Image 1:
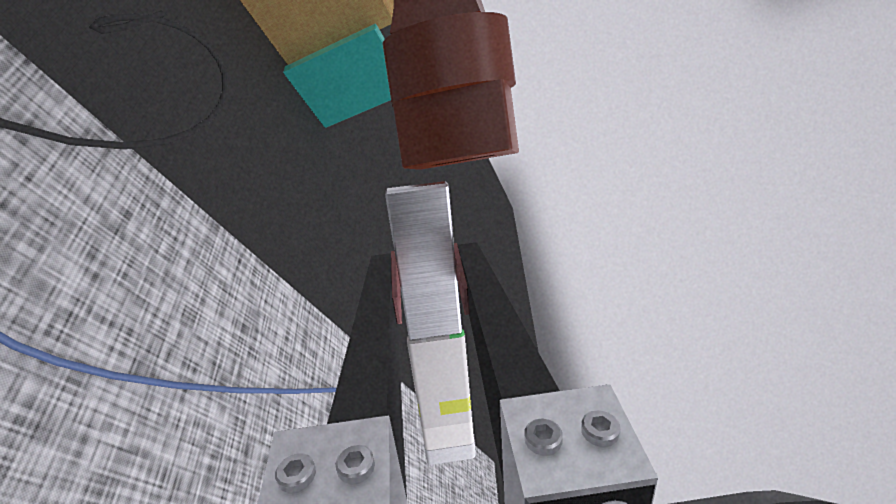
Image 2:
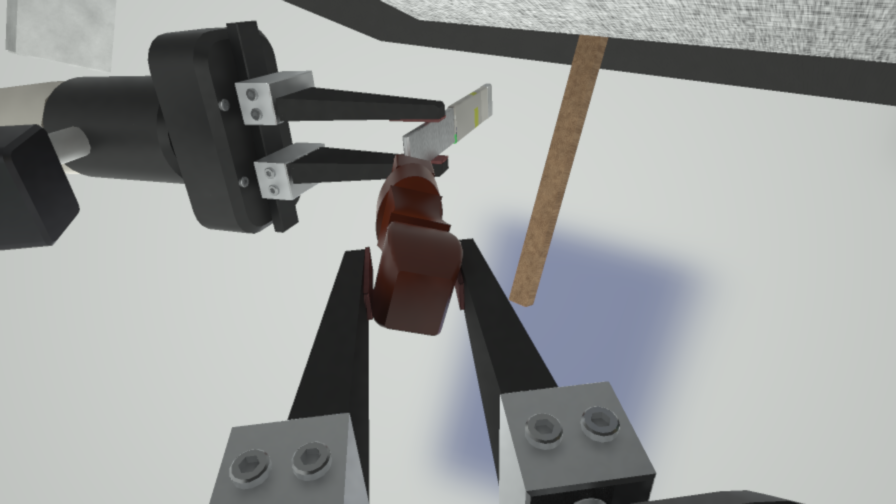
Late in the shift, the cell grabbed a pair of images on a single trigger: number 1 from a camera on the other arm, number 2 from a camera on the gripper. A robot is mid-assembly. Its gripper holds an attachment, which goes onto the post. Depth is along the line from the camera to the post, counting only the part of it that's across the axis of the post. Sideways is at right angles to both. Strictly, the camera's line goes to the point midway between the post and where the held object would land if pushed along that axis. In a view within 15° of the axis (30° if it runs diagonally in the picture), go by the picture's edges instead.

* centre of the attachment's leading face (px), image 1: (461, 160)
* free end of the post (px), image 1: (416, 185)
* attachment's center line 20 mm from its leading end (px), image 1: (450, 76)
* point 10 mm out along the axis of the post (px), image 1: (411, 147)
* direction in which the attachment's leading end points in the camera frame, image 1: [0.14, 0.99, 0.09]
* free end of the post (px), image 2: (406, 156)
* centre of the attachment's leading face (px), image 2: (405, 191)
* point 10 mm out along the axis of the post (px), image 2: (395, 164)
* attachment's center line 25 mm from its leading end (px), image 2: (408, 215)
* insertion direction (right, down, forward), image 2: [0.35, -0.44, 0.82]
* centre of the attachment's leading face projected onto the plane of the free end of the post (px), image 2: (411, 186)
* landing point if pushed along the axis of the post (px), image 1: (463, 179)
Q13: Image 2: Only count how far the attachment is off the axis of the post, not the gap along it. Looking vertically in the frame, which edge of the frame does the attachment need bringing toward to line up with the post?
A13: The top edge
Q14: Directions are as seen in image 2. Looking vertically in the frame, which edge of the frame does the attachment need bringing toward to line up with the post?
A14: The top edge
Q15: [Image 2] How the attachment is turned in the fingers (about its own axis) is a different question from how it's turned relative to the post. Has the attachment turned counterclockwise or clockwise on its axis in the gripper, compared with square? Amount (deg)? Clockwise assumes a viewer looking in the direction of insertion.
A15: 18.1° clockwise
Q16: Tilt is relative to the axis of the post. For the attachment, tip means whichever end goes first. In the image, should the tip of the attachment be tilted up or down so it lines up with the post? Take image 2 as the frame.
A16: down
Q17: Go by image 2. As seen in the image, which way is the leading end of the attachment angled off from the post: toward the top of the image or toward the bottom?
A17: top
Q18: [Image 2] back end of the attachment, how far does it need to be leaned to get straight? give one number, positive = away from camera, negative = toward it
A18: +23.1°
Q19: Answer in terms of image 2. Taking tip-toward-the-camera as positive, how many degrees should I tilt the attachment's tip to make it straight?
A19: 23.1 degrees
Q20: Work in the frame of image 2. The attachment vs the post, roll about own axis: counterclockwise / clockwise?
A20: clockwise
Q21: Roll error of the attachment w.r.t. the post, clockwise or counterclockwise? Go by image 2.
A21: clockwise
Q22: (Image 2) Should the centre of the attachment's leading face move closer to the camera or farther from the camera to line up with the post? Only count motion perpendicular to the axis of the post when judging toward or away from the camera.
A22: closer
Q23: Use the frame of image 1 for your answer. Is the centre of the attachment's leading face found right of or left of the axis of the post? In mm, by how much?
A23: 11.7 mm right
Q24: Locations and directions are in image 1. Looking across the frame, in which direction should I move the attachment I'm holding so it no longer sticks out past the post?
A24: To the left.
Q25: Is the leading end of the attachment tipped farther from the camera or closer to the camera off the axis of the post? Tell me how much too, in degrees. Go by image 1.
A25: 26.9° closer
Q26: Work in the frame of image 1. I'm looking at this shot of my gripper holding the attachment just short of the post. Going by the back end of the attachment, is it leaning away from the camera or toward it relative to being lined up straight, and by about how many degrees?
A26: Away from the camera, 26.9°
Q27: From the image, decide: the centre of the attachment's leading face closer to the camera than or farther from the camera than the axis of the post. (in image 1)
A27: farther
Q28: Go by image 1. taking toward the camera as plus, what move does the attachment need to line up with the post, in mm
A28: +1.3 mm
